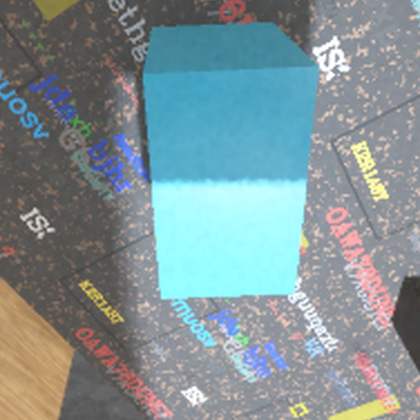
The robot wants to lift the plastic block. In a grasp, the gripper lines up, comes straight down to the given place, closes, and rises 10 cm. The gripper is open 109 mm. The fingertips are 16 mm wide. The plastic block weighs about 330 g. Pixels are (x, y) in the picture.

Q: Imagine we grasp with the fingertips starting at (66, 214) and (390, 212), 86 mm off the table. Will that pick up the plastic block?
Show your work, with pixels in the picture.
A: Way in: clear.
Between the pads: nothing. They close 9 mm short of it.
Answer: No.
